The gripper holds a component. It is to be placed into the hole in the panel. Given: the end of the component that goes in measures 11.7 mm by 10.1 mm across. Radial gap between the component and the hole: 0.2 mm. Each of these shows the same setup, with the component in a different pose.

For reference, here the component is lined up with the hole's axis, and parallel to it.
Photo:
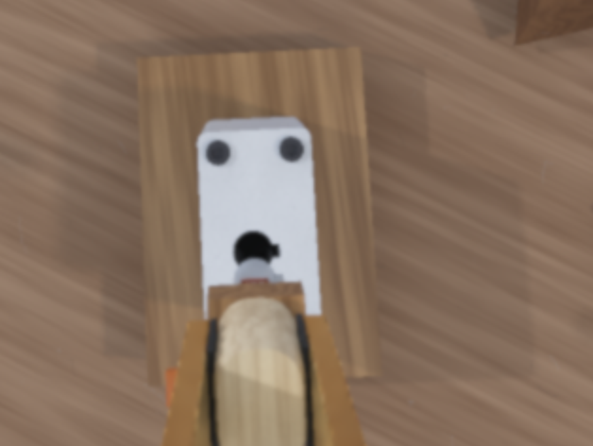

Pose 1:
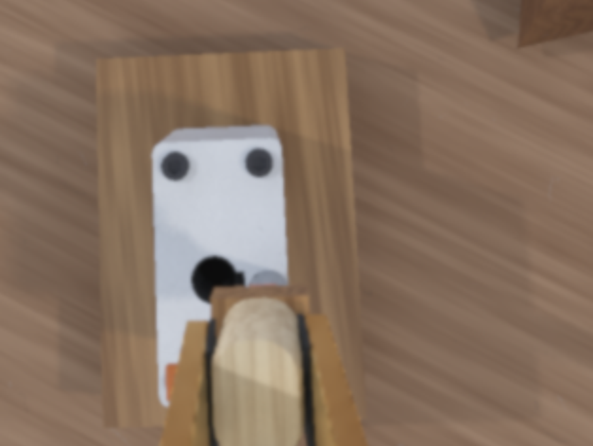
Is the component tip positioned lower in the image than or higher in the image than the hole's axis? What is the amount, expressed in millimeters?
Lower, 3 mm
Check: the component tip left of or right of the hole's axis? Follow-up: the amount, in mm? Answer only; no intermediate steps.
Right, 13 mm
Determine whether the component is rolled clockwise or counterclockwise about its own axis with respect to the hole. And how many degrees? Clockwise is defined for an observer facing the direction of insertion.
0°
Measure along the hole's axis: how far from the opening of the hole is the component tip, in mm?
Hard to tell when looking along the axis: probably 0 to 10 mm. A look from the side would settle it.

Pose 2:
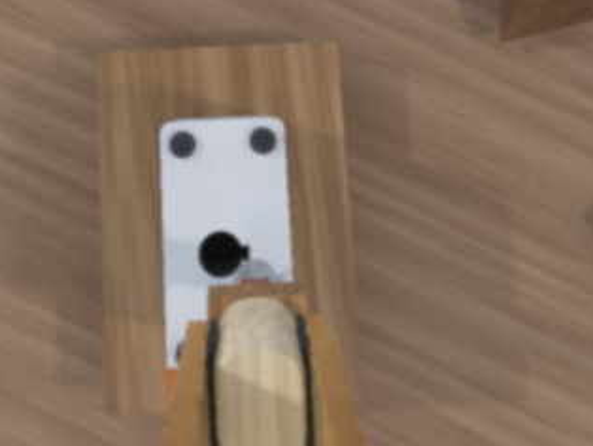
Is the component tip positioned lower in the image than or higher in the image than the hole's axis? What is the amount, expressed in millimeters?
Lower, 5 mm
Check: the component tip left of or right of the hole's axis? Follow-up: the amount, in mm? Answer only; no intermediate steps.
Right, 8 mm
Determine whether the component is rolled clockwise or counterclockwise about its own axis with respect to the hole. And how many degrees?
0°
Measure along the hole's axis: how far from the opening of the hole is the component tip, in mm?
Hard to tell when looking along the axis: probably 0 to 17 mm. A look from the side would settle it.
